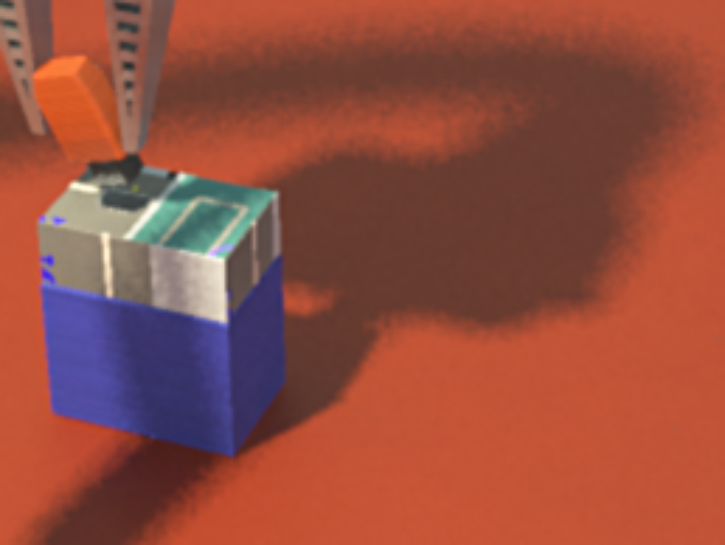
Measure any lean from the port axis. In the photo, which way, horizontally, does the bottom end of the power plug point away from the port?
Right
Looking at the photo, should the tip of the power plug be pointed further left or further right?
It should be pointed further left.
